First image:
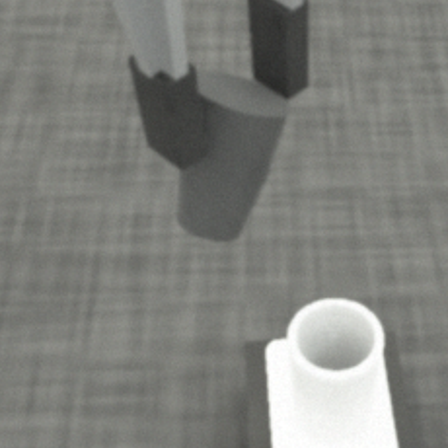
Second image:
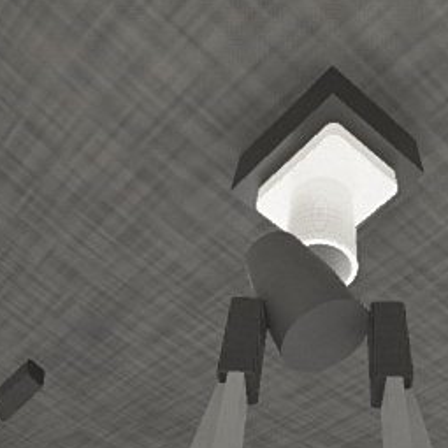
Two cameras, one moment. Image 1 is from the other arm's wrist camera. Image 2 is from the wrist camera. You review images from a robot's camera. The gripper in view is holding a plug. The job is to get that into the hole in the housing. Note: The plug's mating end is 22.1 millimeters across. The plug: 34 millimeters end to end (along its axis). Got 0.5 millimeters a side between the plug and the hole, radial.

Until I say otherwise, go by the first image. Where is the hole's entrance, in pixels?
(335, 337)
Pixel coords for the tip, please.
(209, 223)
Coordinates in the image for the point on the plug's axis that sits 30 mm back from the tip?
(236, 112)
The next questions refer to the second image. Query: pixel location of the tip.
(273, 256)
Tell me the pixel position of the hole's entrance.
(319, 268)
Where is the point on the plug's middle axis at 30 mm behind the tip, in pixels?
(318, 325)
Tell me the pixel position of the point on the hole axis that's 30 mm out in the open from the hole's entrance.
(317, 329)
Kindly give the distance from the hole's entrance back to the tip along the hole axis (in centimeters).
3.25 cm
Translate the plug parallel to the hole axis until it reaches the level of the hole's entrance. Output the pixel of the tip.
(281, 192)
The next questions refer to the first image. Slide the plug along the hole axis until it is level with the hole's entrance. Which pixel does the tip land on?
(221, 300)
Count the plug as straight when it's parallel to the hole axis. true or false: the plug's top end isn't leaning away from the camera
false
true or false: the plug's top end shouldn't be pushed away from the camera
true
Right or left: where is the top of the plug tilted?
right
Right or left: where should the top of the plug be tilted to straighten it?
left
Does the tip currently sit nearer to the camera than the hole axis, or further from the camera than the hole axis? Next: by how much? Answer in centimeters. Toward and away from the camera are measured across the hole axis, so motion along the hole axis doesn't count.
Further, 1.49 cm
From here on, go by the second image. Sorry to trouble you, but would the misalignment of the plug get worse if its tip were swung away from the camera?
Yes
